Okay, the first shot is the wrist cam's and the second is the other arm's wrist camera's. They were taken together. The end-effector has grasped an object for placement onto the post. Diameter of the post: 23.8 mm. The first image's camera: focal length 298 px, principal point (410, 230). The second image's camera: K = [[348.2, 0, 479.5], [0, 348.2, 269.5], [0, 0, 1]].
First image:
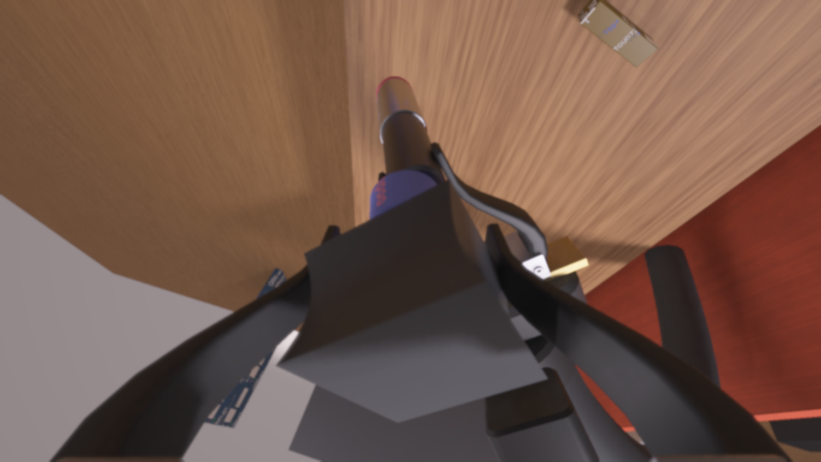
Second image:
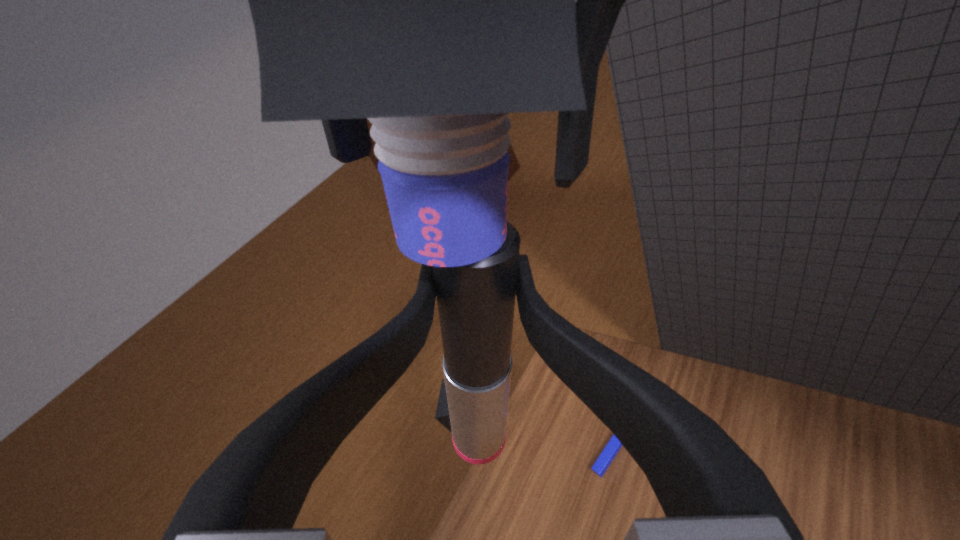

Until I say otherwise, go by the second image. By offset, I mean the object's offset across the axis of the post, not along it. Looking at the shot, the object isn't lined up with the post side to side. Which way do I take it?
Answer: Right
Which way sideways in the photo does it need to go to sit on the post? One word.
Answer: right
